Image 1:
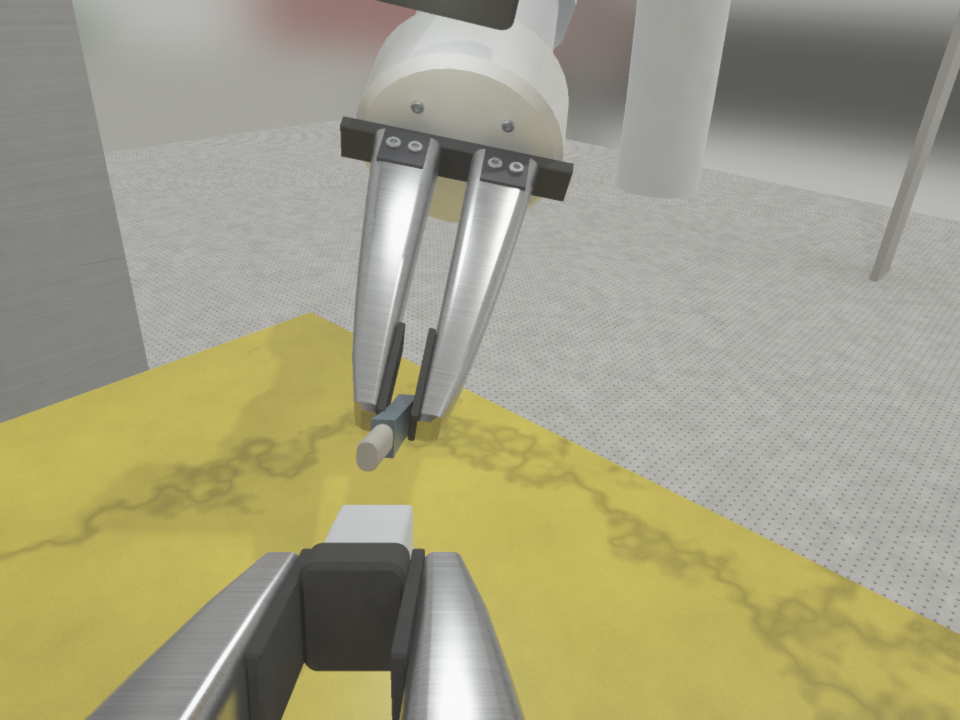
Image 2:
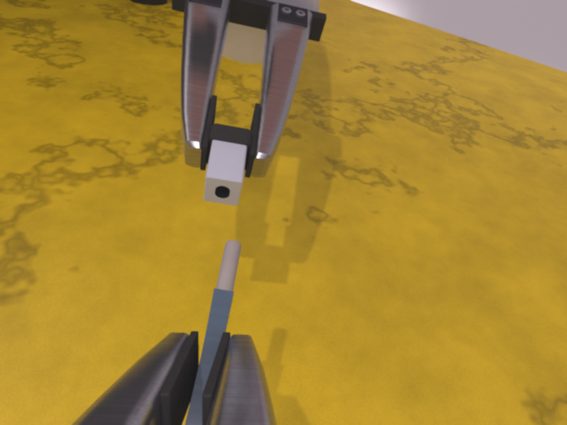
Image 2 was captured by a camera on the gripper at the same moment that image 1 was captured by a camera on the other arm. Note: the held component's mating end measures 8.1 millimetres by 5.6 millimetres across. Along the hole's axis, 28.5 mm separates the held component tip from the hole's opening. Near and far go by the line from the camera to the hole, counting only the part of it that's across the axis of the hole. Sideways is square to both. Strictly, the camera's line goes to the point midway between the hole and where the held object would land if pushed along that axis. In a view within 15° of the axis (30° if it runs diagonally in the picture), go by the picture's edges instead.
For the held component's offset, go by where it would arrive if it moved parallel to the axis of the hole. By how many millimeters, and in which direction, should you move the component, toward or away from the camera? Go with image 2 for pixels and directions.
9 mm away from the camera
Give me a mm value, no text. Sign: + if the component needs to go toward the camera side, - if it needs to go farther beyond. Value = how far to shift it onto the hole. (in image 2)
-9
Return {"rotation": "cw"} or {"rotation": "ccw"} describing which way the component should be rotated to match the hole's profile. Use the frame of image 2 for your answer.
{"rotation": "cw"}
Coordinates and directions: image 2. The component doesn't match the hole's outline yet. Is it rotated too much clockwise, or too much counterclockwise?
It's rotated too much counterclockwise.
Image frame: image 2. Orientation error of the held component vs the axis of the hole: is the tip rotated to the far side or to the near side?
near side
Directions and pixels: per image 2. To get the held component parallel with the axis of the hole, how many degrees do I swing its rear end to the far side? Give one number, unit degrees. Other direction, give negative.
-4.1
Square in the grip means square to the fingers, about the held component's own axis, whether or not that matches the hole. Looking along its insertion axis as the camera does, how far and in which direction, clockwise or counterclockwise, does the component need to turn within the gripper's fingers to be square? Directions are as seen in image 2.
It needs to turn 8.5° counterclockwise in the fingers.
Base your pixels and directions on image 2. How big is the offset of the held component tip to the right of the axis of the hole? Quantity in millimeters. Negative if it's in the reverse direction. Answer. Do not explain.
7
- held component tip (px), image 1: (366, 456)
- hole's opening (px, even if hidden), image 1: (377, 543)
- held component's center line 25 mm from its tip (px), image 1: (387, 433)
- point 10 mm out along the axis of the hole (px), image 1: (384, 522)
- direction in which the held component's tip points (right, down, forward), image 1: [-0.07, 0.12, -0.99]
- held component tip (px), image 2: (233, 244)
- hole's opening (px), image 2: (222, 192)
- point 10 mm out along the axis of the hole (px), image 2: (219, 212)
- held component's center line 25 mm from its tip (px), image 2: (219, 313)
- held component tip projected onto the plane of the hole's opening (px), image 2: (241, 181)
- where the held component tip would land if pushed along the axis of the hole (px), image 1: (344, 502)
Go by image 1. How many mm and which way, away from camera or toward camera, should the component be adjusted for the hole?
6 mm away from the camera.
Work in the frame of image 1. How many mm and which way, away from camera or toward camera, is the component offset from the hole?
6 mm toward the camera.
